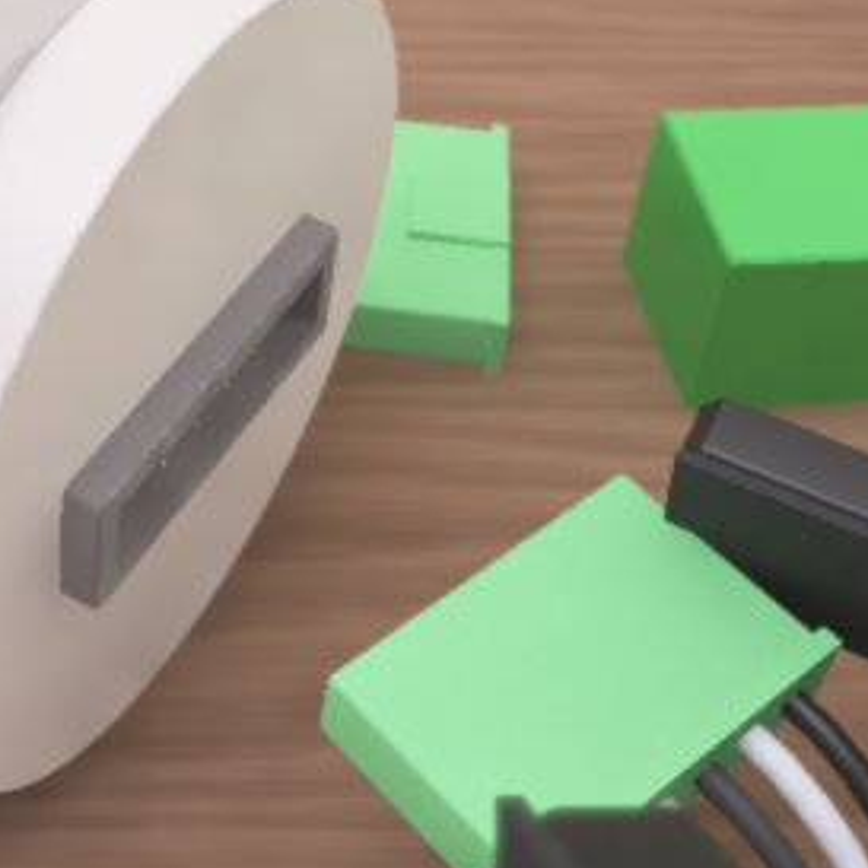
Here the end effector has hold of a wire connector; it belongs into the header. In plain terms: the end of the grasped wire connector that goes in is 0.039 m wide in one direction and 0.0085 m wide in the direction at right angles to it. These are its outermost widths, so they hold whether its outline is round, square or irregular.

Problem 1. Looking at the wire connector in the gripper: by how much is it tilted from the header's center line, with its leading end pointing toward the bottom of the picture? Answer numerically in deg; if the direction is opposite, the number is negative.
-16

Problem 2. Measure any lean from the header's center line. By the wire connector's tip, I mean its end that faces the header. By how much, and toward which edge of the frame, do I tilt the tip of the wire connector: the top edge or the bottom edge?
16° toward the bottom edge

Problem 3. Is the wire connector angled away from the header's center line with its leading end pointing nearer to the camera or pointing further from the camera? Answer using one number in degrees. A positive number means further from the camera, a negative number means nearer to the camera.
10

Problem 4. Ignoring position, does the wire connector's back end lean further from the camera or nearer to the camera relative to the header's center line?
Nearer

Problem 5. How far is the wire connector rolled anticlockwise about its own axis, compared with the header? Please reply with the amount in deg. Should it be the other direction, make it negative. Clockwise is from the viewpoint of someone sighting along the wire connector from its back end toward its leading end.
1

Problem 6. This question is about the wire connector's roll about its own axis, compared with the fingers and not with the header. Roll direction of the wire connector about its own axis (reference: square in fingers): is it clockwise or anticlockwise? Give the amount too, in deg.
Clockwise, 14°

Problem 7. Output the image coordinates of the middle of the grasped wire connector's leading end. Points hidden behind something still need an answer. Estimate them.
(475, 595)

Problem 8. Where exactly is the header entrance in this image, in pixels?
(225, 411)

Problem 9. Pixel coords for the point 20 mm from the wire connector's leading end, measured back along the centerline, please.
(639, 750)

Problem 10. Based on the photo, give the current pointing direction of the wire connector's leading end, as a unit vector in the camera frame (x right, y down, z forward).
[-0.60, -0.55, 0.59]

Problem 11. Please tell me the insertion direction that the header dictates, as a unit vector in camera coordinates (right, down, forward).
[-0.82, -0.37, 0.43]

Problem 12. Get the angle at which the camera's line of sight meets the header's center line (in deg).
73°

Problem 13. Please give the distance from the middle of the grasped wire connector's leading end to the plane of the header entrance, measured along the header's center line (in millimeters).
28.6 mm

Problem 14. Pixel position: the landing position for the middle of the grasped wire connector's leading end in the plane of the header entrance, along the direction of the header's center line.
(212, 462)
